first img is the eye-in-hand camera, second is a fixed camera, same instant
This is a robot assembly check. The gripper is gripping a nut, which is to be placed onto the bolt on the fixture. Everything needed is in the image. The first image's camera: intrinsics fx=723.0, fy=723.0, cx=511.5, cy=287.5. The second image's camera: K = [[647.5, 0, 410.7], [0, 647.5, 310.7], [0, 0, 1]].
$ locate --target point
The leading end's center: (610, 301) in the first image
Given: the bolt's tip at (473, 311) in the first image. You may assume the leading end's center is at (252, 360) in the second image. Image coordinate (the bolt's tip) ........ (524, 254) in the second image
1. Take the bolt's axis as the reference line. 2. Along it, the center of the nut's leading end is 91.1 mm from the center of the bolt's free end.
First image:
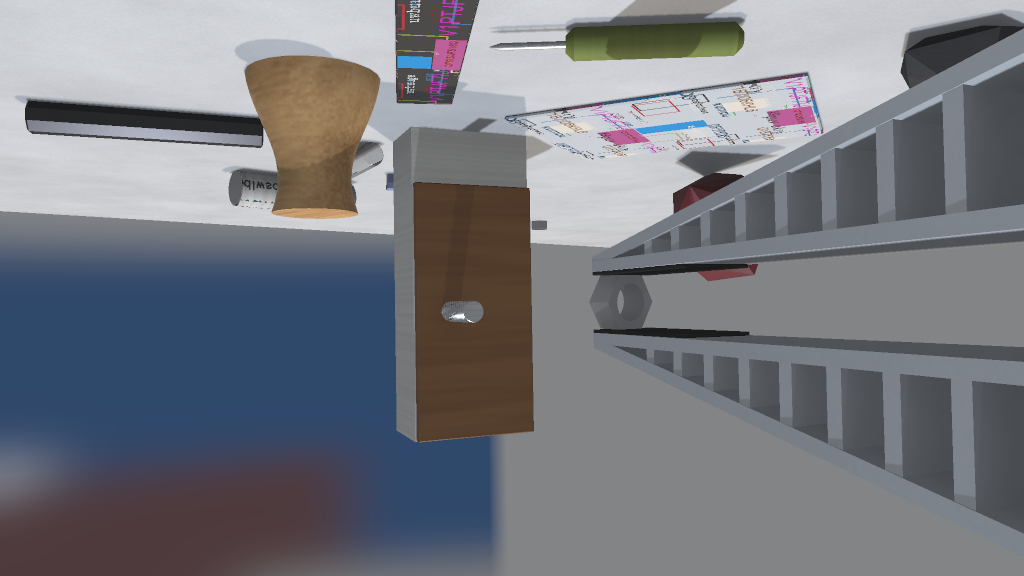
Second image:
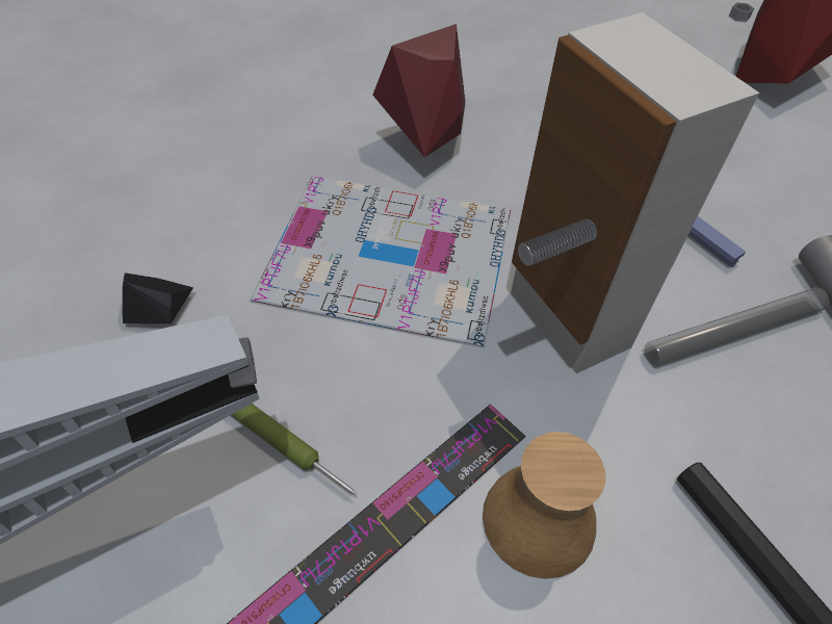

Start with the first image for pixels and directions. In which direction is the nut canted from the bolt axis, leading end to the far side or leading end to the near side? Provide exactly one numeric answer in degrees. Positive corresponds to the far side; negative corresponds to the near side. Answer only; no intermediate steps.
-13
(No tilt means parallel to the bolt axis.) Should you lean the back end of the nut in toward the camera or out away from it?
toward
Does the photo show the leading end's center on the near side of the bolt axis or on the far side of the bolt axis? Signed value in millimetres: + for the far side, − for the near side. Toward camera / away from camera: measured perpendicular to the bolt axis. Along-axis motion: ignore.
2.1
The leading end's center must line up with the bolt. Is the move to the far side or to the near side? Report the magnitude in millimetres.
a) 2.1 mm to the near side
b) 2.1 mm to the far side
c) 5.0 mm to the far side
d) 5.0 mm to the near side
a
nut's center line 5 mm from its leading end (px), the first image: (625, 302)
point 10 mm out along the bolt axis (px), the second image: (498, 265)
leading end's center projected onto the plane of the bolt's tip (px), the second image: (519, 256)
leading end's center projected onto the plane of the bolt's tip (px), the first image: (479, 304)
